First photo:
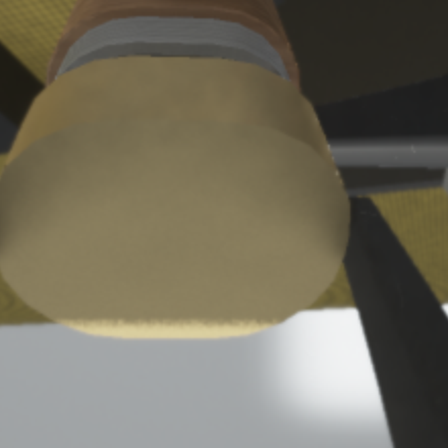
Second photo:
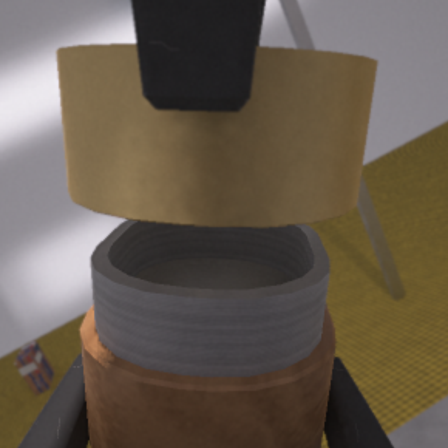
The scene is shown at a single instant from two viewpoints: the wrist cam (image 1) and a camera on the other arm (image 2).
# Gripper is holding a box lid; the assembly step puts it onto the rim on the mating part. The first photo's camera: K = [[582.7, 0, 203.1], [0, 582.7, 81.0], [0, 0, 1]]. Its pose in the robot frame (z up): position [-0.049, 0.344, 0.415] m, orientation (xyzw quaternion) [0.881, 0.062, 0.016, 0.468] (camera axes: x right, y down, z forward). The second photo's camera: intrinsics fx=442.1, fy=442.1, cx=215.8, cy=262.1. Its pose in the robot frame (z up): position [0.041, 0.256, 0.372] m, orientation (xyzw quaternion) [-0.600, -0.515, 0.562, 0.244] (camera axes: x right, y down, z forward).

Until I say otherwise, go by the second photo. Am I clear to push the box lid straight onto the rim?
Yes. It's lined up and straight, so guide it straight on.
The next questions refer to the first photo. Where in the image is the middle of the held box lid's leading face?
(173, 165)
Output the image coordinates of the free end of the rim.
(173, 133)
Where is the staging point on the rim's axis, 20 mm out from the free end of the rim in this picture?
(171, 193)
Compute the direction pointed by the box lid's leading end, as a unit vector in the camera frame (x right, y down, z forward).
[-0.03, -0.48, 0.88]
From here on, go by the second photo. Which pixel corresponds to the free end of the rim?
(214, 240)
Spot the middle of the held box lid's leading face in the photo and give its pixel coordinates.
(216, 183)
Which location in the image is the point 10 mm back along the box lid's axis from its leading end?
(218, 129)
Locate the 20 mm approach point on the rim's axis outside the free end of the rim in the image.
(217, 138)
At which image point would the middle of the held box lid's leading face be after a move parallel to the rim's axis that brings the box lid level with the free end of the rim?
(214, 240)
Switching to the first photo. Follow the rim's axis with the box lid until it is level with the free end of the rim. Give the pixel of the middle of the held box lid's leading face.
(174, 133)
